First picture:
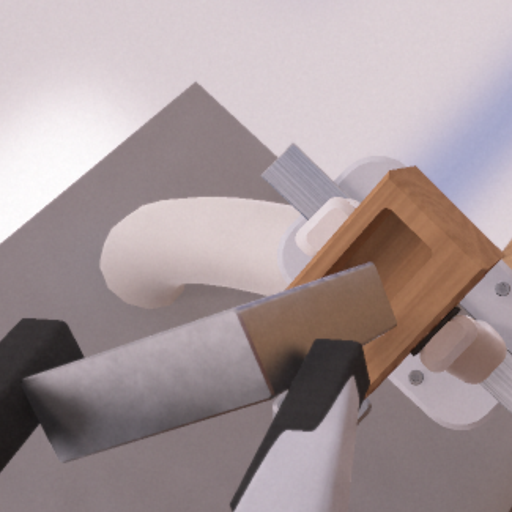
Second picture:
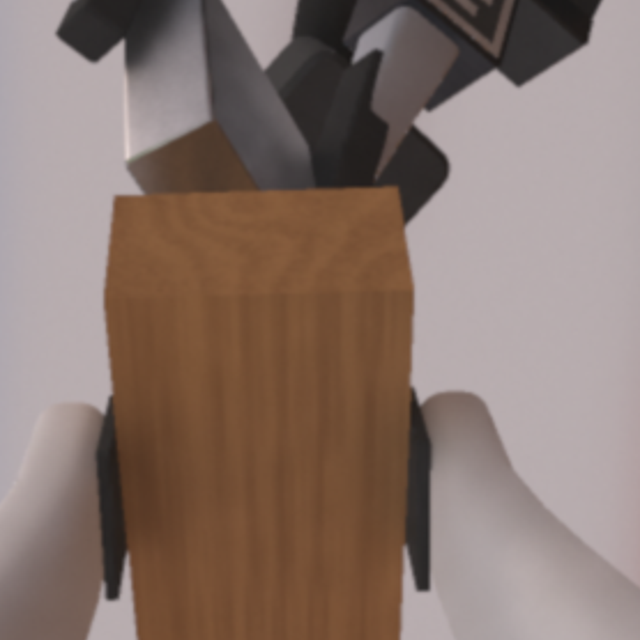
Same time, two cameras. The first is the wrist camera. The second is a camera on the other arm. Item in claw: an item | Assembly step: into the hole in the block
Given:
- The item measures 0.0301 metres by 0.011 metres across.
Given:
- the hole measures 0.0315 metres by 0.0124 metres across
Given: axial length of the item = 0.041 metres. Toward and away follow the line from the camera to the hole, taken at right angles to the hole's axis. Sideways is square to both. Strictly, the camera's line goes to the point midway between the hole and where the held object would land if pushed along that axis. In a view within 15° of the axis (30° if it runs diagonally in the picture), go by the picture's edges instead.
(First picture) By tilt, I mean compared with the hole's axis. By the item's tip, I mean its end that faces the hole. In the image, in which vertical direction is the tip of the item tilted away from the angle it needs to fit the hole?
Down

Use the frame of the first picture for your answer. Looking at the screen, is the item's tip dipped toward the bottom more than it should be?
Yes

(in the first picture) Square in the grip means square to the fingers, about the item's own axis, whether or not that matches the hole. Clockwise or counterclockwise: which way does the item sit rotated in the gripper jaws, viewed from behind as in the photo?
Counterclockwise

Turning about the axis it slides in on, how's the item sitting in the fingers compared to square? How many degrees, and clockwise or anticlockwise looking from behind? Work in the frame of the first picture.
21 degrees anticlockwise

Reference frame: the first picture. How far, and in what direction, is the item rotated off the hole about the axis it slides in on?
27 degrees clockwise
